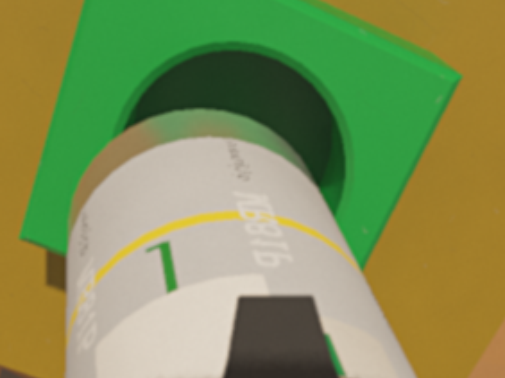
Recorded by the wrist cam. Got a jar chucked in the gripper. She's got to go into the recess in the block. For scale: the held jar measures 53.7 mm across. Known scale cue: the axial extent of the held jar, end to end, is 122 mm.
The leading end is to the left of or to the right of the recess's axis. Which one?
Left

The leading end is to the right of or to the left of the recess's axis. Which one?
Left

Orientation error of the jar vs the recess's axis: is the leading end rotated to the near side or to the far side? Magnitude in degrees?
Near side, 7°

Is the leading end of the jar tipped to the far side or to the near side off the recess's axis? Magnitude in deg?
Near side, 7°

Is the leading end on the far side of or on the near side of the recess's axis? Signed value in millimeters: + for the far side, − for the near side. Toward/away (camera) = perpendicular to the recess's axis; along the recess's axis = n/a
5.0

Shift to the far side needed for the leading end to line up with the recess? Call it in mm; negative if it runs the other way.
-5.0

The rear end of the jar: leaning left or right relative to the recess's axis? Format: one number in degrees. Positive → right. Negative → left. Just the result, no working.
9

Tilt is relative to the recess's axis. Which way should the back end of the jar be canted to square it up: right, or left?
It should be canted left.
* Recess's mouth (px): (231, 176)
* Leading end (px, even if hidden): (195, 234)
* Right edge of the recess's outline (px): (344, 188)
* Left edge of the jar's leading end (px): (77, 230)
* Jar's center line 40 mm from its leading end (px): (220, 337)
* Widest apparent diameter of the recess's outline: 234 px
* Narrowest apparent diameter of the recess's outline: 229 px
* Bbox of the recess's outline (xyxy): [117, 51, 346, 284]
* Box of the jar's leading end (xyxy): [78, 116, 309, 332]
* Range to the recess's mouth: 21.2 cm

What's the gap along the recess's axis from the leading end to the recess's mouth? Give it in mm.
Can't tell exactly when looking along the axis: roughly 13 to 36 mm. A look from the side would help.
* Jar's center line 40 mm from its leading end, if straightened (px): (185, 309)
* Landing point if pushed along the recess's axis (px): (201, 194)
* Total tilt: 12°
